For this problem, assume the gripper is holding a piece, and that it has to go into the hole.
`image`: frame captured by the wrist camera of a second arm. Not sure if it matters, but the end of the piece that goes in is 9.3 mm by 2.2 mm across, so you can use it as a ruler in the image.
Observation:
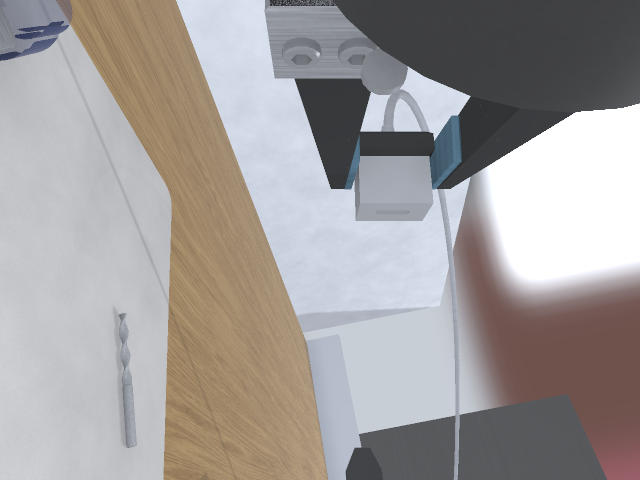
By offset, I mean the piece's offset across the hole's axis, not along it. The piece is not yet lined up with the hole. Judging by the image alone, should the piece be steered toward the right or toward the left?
Toward the right
